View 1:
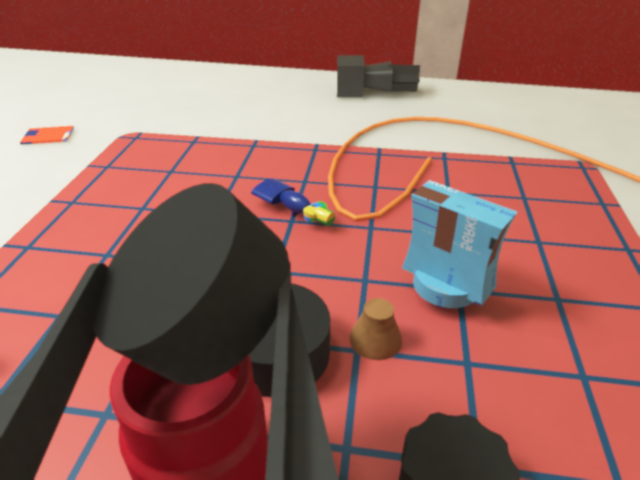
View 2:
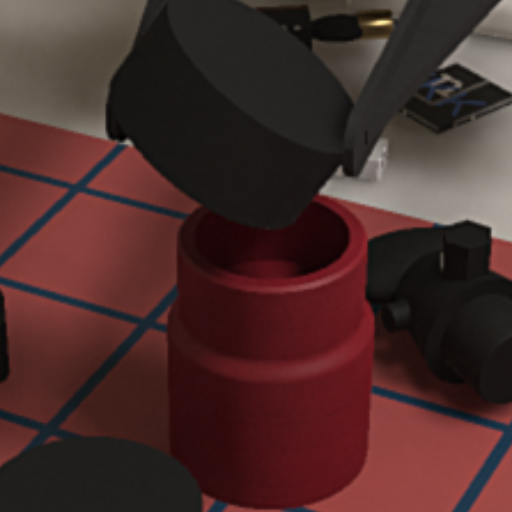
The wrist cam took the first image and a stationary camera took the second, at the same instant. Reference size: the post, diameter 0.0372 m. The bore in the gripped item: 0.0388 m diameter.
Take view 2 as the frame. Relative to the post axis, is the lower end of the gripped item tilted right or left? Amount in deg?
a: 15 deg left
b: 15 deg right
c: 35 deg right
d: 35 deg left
d

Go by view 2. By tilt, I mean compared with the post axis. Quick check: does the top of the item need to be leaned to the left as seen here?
Yes.

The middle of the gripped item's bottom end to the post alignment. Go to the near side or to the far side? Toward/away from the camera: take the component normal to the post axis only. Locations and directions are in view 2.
Far side

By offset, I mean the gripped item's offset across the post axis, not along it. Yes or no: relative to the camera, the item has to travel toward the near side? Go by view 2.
No

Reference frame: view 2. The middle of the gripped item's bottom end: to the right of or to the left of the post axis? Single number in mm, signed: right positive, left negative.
-12.7

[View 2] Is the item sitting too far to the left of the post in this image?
Yes
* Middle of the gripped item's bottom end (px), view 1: [219, 300]
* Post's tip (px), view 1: [181, 372]
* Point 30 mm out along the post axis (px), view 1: [160, 288]
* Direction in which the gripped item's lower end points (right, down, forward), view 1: [0.55, 0.54, 0.64]
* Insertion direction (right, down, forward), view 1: [0.00, 0.80, 0.60]
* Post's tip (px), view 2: [271, 235]
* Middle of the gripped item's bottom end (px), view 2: [205, 146]
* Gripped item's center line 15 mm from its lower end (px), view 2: [251, 87]
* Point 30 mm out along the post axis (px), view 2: [274, 98]
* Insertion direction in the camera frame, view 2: [0.05, 0.77, 0.63]
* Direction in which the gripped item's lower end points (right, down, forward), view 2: [-0.53, 0.64, 0.55]
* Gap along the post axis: 20.9 mm
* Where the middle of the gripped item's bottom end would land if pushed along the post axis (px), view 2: [206, 240]
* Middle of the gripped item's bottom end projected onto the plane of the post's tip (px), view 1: [227, 355]

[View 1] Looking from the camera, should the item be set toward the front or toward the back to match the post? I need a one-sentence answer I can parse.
It should be set toward the front.

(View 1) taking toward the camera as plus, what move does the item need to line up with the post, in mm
+1.6 mm
